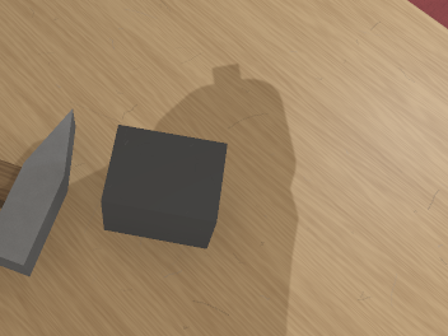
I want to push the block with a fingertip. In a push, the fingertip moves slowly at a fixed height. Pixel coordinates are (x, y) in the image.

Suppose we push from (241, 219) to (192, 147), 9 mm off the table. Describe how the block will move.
It slides, and turns counterclockwise by about 25° (seen from above).
